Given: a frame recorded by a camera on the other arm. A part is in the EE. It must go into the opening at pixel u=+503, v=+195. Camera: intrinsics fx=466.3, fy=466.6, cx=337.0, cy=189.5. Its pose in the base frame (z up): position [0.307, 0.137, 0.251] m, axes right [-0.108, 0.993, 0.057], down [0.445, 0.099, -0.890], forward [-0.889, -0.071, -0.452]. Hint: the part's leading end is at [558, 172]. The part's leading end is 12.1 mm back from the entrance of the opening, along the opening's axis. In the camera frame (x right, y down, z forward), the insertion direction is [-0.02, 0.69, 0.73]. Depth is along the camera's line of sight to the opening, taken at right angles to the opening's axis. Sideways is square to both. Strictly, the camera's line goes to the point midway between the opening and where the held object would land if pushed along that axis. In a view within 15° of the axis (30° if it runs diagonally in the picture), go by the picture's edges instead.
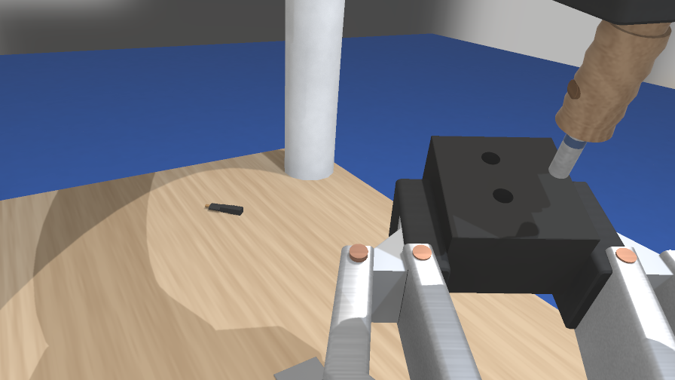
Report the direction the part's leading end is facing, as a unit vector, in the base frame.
[-0.33, -0.02, -0.94]

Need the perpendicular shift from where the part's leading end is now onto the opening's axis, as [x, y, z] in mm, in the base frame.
[-2.5, -8.9, 0.9]

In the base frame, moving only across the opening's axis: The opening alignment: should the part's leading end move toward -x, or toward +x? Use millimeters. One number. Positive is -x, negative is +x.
2

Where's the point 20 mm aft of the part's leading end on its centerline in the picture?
[596, 100]

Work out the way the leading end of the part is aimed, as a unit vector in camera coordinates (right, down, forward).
[-0.04, 0.69, 0.72]

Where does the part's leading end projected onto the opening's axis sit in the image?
[517, 160]

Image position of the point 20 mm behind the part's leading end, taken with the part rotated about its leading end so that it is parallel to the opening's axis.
[594, 100]

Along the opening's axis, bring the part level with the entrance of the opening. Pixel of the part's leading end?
[540, 207]
